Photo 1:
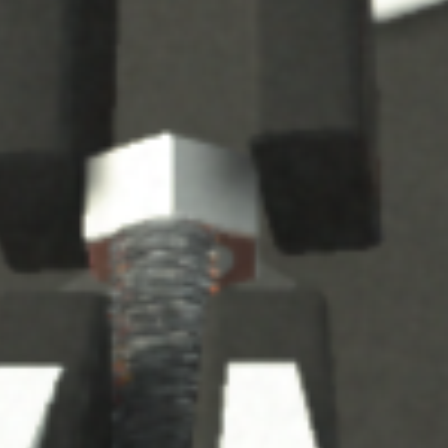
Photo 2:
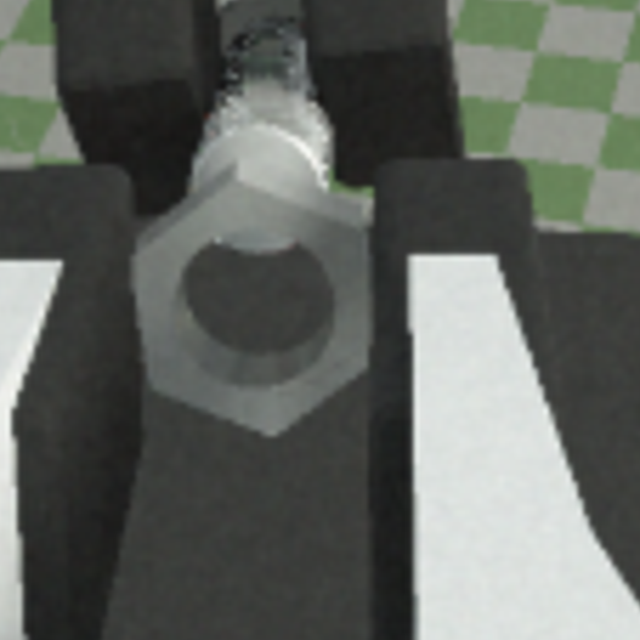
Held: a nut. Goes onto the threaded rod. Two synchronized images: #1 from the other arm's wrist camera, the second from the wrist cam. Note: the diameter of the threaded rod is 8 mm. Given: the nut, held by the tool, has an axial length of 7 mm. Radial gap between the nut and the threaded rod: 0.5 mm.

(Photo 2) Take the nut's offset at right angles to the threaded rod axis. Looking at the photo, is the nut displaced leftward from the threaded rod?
No
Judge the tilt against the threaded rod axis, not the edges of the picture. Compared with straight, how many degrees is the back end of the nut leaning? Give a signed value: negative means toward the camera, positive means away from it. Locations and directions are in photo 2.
-3°
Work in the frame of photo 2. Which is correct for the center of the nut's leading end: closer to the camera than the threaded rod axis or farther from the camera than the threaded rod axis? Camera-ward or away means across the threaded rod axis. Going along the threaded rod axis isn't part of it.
Farther
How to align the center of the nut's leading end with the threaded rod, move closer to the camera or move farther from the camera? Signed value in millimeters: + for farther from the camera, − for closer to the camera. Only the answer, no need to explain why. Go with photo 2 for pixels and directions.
-4.9
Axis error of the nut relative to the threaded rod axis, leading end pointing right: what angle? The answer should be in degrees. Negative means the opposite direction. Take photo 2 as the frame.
1
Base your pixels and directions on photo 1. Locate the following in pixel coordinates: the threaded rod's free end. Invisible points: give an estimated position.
x=163, y=235
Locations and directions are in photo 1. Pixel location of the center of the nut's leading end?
x=174, y=260
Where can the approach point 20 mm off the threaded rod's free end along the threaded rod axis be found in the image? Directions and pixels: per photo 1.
x=167, y=7
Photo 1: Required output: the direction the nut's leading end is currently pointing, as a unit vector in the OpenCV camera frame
[0.00, 0.91, -0.41]
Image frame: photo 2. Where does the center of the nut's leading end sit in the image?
x=260, y=279
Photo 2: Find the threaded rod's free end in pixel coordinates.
x=257, y=192
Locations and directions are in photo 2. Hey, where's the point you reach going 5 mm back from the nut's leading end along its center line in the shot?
x=256, y=301
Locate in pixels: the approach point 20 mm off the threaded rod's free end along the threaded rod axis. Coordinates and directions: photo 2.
x=238, y=296
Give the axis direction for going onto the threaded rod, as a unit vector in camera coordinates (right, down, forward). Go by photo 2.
[0.02, -0.24, 0.97]
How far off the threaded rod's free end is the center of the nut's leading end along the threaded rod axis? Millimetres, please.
0.5 mm
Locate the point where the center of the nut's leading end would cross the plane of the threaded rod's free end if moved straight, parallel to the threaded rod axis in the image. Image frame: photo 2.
x=261, y=277
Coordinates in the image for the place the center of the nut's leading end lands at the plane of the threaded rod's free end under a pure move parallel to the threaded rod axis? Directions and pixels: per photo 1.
x=174, y=266
